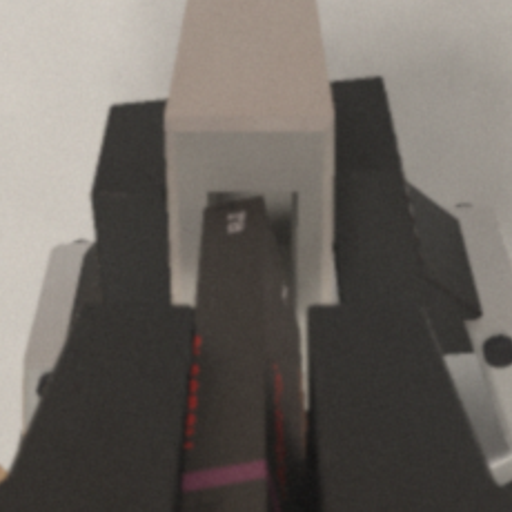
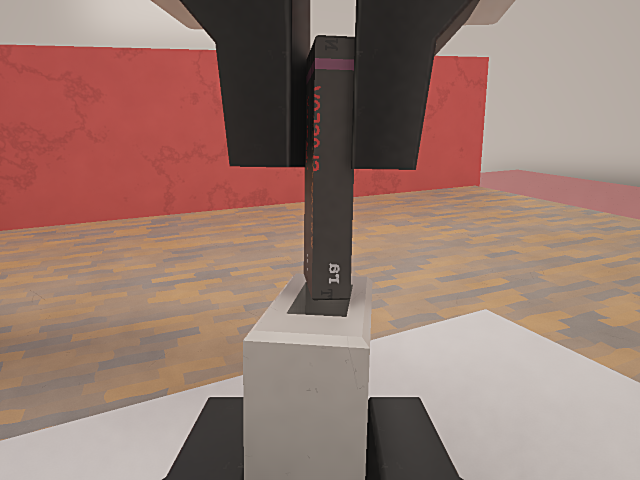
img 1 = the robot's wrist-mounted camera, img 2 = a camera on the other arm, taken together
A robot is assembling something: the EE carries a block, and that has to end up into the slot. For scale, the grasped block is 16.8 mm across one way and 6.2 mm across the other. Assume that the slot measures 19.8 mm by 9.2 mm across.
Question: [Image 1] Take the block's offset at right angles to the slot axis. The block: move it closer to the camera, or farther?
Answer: Farther
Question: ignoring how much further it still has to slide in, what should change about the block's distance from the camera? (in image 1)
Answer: make it farther
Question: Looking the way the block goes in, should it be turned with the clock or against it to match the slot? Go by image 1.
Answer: With it
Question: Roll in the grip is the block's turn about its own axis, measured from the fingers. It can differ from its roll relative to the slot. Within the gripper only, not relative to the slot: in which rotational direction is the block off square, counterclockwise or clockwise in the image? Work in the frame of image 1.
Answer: Counterclockwise
